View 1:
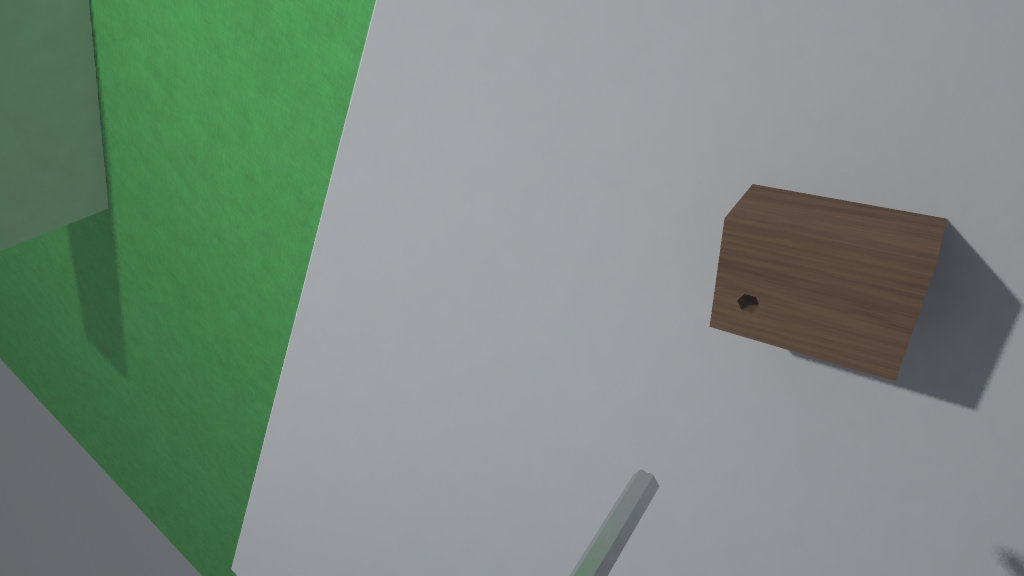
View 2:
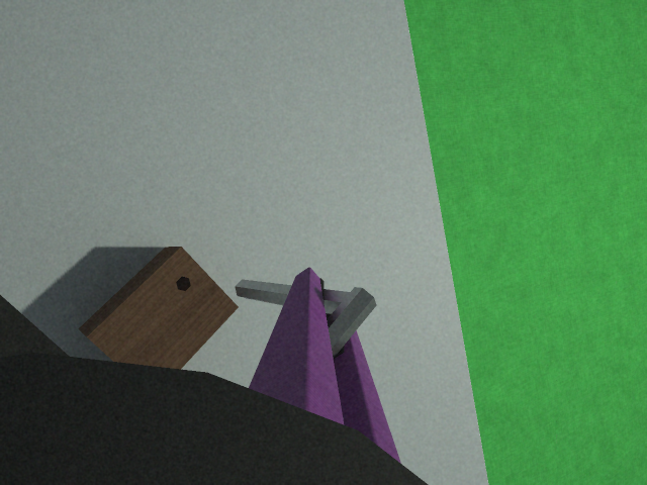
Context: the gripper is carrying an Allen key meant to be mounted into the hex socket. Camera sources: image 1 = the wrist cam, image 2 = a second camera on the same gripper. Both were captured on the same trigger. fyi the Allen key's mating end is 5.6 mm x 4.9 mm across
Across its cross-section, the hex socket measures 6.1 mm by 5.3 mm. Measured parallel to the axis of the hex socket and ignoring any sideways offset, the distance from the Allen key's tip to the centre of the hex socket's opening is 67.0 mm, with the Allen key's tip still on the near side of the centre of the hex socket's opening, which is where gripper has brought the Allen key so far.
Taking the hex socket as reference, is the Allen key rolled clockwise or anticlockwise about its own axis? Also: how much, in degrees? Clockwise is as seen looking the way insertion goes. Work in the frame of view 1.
0.4° clockwise
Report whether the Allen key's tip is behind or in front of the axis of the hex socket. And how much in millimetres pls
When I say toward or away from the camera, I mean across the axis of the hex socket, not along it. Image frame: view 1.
2.8 mm behind
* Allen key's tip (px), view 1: (646, 479)
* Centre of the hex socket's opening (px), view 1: (748, 303)
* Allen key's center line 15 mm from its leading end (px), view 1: (613, 534)
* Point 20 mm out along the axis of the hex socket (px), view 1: (724, 342)
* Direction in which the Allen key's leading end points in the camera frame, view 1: [0.55, -0.47, 0.69]
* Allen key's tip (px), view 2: (243, 288)
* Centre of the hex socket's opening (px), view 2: (183, 283)
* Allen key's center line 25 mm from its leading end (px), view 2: (281, 294)
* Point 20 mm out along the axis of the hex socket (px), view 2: (199, 286)
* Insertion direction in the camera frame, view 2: [-0.51, 0.01, 0.86]
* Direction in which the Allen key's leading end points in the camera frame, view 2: [-0.51, 0.01, 0.86]
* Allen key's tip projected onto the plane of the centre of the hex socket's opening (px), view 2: (177, 278)
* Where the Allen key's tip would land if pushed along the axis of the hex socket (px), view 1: (747, 313)
